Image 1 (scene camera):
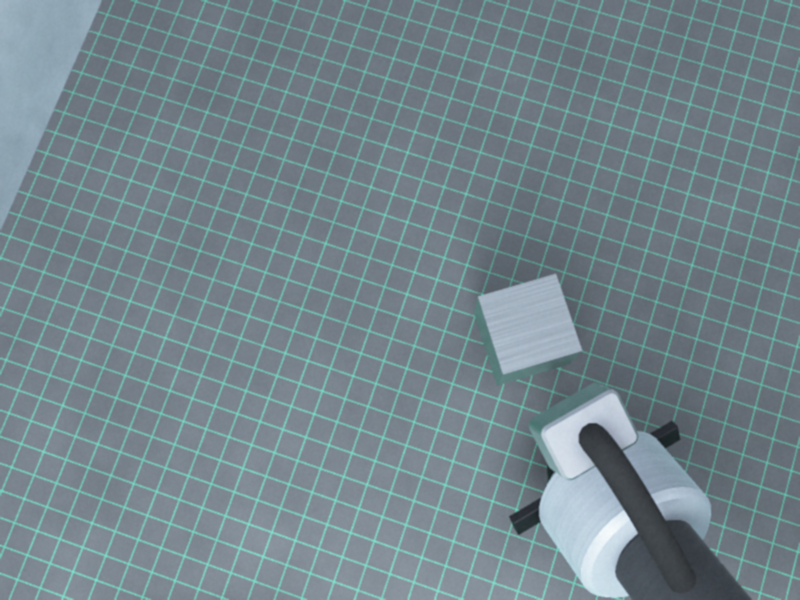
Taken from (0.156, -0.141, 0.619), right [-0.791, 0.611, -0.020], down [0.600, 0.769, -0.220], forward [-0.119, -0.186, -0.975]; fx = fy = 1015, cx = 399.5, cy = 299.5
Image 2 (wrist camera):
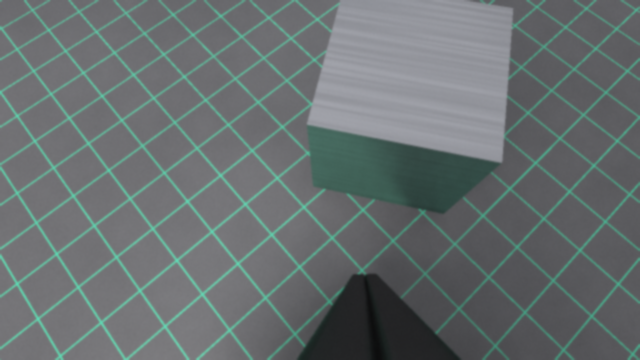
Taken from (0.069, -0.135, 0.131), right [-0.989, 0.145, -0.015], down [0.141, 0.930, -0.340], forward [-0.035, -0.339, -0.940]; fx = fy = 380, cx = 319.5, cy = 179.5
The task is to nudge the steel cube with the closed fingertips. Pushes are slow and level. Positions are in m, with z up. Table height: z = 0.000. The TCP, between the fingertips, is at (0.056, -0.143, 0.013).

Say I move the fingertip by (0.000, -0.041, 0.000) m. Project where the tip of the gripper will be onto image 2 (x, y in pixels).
(341, 157)

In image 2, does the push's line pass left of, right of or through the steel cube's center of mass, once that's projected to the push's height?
Left of it

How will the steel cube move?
It slides, and turns clockwise by about 15° (seen from above).
